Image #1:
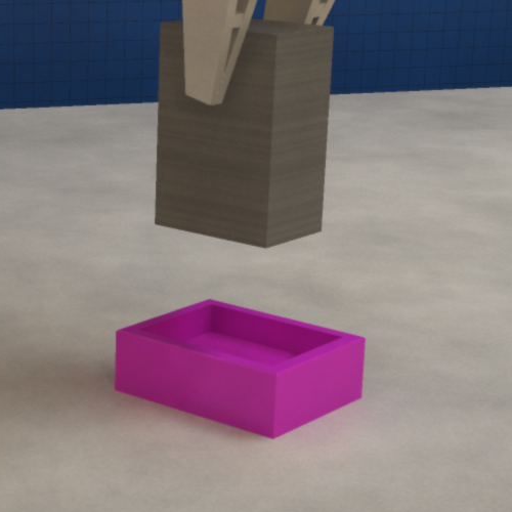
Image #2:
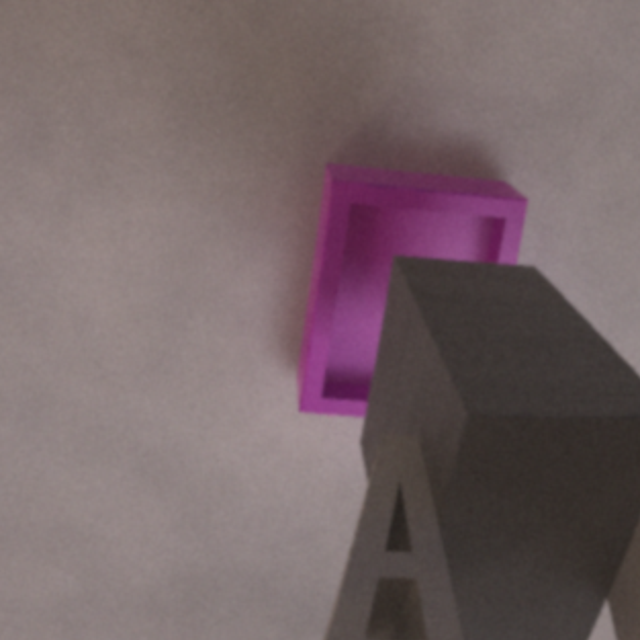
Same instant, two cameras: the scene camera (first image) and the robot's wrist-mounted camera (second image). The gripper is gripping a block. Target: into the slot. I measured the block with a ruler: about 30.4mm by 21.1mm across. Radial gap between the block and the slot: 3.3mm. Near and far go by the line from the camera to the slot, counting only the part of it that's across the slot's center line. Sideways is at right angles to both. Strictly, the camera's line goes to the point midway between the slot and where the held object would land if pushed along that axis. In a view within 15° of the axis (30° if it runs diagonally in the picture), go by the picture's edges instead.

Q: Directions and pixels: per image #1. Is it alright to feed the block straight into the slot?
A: Yes. It's lined up and straight, so guide it straight in.
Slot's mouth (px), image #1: (240, 333)
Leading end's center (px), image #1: (237, 228)
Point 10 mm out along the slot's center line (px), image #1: (241, 290)
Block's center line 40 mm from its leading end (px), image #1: (245, 47)
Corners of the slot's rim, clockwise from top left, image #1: (138, 329), (211, 304), (343, 337), (272, 366)
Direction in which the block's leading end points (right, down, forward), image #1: [-0.01, 0.96, 0.29]
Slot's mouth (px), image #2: (413, 312)
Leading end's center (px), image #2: (446, 358)
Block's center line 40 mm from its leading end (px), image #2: (522, 521)
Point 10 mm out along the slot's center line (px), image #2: (423, 334)
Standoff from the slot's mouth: 23.9 mm
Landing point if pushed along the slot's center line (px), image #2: (418, 299)
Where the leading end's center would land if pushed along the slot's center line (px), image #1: (233, 330)
